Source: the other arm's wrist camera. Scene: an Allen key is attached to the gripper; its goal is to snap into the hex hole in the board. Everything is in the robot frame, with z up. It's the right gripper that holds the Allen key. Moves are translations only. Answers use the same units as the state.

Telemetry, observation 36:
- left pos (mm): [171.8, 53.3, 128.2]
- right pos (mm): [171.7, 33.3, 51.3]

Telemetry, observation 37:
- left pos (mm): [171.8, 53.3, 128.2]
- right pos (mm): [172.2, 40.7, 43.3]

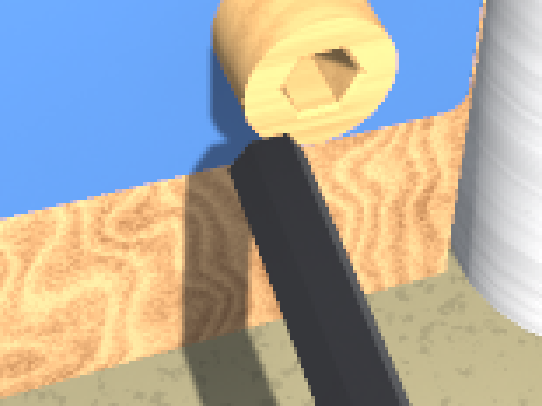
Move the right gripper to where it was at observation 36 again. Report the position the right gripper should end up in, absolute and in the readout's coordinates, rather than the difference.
[171.7, 33.3, 51.3]
